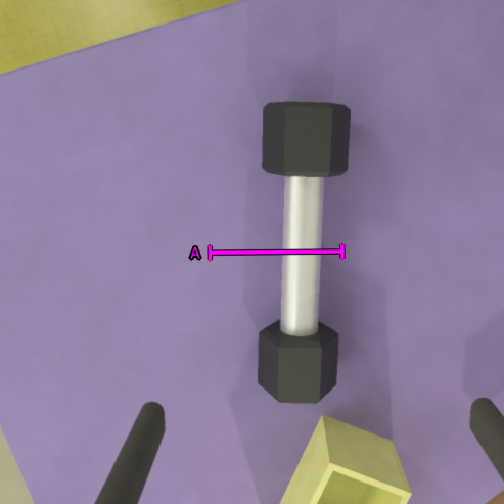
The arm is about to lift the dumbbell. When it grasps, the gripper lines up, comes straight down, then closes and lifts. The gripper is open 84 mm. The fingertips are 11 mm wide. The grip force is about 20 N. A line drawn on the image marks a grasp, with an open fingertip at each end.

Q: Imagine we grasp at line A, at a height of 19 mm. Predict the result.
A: It's held firmly, and lifts cleanly.
